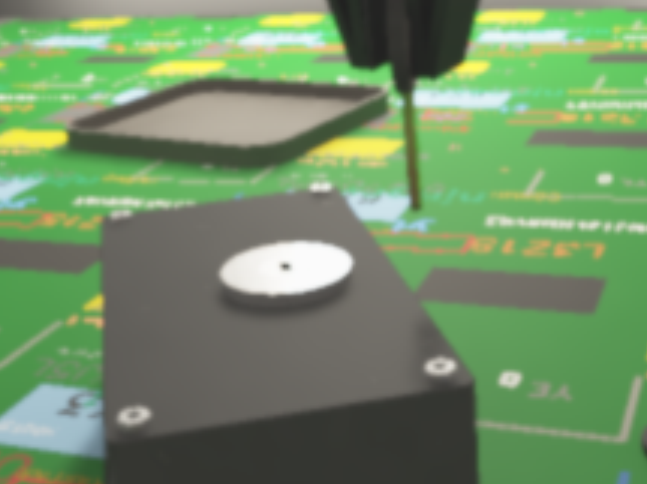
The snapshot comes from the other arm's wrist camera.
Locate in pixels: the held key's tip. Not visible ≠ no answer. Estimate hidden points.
(416, 209)
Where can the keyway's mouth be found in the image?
(285, 266)
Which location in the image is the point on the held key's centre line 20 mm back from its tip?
(410, 123)
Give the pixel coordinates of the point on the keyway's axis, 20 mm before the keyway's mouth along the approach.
(277, 181)
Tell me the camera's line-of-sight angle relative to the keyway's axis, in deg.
69
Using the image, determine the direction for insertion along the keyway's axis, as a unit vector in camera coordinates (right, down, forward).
[0.08, 0.94, 0.32]
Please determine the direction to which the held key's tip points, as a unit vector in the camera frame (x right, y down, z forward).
[0.10, 0.91, 0.41]
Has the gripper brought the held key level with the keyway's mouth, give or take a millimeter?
No
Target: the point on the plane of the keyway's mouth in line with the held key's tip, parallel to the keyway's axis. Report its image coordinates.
(419, 257)
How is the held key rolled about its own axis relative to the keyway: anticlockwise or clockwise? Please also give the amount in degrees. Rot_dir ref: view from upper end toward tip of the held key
Hard to tell from this view: probably between 42° clockwise and 9° anticlockwise. I'd look again from closer, or from another side.
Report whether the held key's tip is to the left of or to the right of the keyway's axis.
Right
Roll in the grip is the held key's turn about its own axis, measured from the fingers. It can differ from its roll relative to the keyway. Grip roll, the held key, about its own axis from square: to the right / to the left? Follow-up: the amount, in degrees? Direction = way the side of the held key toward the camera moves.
Hard to tell from this view: probably between 8° right and 59° right. A closer look or another angle would help.
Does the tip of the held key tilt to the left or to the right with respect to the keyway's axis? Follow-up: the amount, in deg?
1° right
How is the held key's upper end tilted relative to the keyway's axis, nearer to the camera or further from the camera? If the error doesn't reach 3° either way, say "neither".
Nearer
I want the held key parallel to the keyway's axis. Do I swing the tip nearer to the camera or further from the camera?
Nearer
